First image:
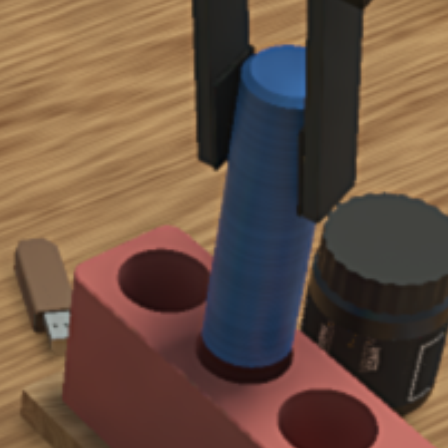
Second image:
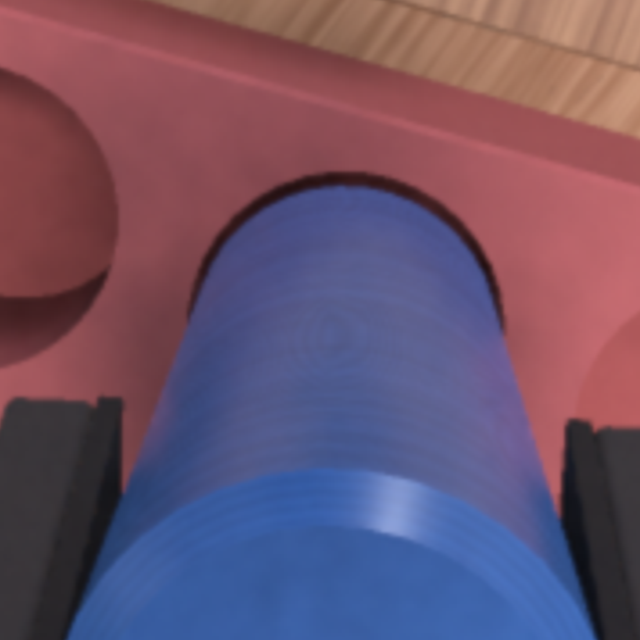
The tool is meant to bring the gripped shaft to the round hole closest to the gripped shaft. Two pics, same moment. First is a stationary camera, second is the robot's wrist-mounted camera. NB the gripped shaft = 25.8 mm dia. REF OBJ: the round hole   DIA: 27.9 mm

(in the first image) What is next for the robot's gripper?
It's lined up and straight, so push it straight in.
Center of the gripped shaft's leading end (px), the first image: [246, 340]
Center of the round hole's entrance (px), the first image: [244, 350]
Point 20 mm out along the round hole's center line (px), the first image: [253, 297]
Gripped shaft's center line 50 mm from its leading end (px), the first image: [270, 203]
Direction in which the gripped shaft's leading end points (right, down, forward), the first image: [-0.03, 0.68, 0.73]
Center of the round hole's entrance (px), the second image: [345, 327]
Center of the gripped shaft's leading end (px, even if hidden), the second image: [345, 330]
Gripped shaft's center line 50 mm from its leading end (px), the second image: [339, 491]
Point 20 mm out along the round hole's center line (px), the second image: [343, 379]
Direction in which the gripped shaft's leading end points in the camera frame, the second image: [0.05, -0.09, 1.00]
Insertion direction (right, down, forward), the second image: [0.05, -0.09, 1.00]
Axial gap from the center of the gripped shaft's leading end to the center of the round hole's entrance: 3.5 mm
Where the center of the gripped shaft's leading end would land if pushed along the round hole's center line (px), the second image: [345, 322]
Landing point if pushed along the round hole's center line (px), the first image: [245, 349]
